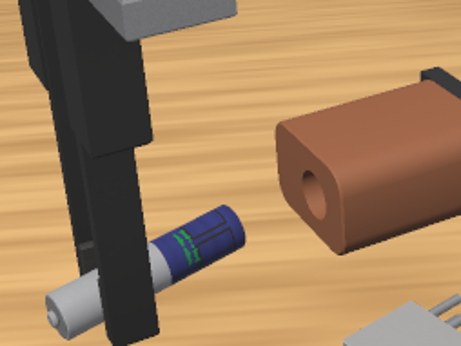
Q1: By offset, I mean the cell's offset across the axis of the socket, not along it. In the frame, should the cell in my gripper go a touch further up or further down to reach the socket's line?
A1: up
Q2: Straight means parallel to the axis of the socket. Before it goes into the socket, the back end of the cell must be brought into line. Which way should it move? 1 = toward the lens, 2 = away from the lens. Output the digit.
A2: 2
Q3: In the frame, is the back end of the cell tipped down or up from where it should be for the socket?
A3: down
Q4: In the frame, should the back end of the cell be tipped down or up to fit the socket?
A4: up
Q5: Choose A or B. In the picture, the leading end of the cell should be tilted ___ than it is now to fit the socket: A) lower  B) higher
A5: A
